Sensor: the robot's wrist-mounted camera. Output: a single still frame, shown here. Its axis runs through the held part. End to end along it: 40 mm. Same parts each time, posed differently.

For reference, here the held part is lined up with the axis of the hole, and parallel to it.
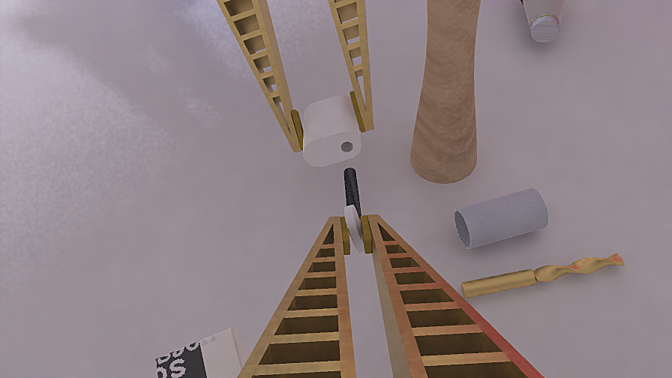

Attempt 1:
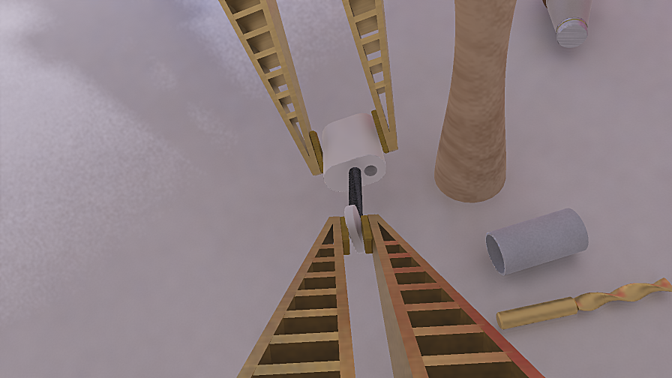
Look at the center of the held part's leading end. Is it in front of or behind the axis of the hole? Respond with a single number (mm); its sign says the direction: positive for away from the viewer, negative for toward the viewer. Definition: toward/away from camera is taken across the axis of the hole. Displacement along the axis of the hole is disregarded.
-2

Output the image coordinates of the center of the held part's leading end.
[354, 171]

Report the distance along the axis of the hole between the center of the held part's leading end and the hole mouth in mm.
2 mm

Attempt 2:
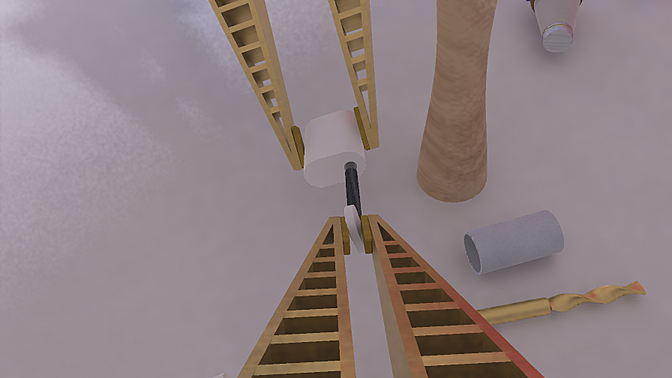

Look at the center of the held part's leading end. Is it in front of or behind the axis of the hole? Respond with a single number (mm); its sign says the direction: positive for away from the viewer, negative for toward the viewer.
0

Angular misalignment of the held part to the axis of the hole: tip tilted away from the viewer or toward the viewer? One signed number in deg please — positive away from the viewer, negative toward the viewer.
0

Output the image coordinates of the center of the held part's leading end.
[351, 172]

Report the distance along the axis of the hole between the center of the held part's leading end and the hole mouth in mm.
4 mm

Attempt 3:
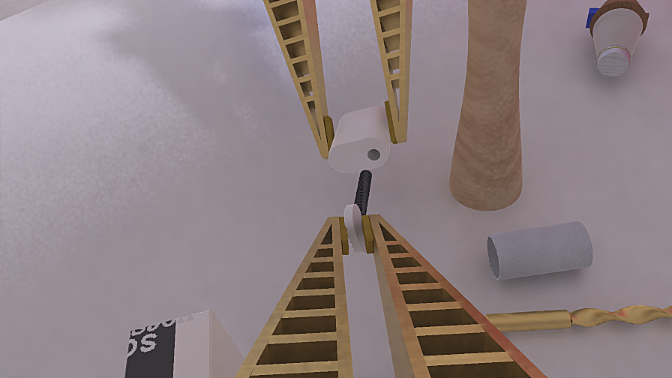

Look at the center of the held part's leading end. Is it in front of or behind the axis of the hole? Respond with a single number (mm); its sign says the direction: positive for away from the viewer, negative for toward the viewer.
4

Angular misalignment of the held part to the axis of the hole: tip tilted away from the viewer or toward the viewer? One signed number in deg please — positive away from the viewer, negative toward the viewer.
-4

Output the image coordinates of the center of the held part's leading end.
[366, 174]

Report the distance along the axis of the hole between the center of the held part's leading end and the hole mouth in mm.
10 mm

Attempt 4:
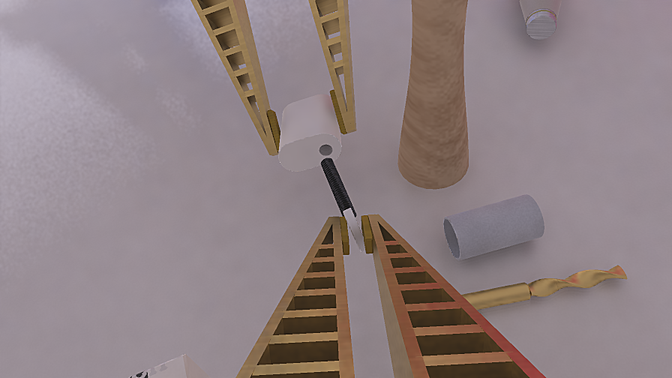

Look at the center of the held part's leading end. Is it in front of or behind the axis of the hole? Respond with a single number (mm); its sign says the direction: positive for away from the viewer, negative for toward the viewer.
1

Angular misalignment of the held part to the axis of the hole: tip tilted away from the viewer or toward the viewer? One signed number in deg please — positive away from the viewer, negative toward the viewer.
-13

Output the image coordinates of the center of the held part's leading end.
[326, 161]

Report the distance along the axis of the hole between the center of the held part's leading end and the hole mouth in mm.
6 mm

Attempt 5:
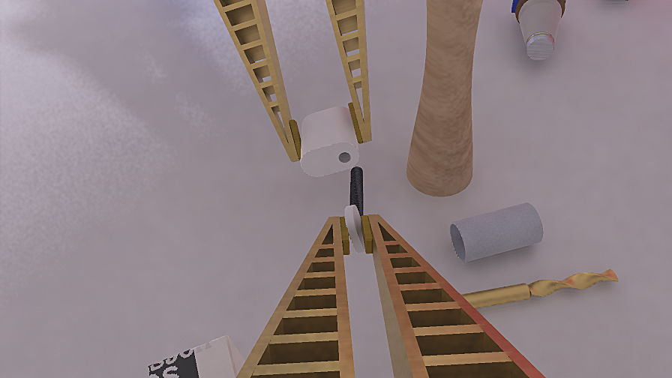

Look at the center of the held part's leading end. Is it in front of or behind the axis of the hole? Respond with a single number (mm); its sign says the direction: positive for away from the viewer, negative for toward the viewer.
-4

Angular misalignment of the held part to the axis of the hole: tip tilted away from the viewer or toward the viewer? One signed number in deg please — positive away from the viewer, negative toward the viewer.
-2

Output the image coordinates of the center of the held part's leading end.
[356, 171]

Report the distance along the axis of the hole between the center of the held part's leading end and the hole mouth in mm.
17 mm

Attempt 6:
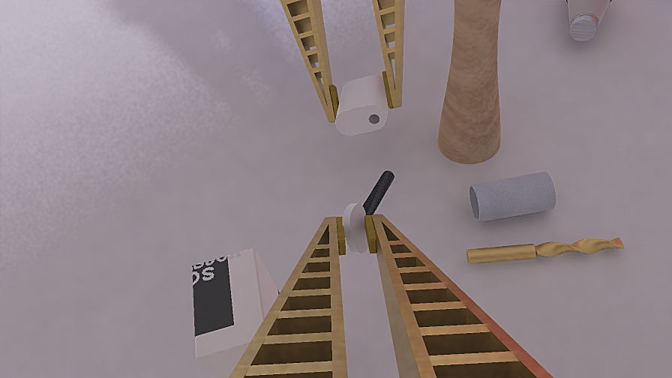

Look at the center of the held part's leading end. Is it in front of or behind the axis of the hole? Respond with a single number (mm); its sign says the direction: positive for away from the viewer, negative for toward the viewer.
-4

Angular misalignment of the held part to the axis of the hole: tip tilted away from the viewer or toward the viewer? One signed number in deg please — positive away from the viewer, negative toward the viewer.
0

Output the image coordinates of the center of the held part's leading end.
[388, 175]

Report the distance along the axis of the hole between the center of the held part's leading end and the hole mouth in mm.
51 mm
